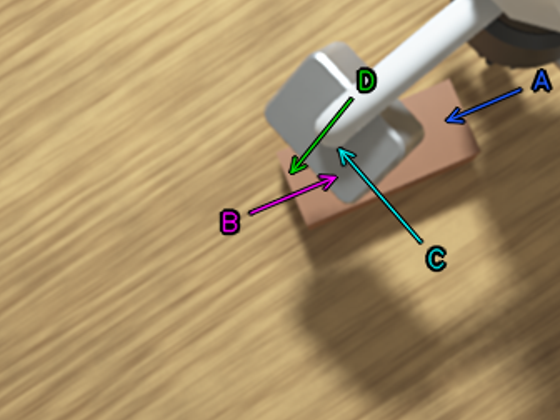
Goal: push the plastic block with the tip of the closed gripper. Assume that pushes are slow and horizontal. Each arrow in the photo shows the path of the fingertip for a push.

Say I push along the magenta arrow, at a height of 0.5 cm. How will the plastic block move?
It slides along with almost no turn.
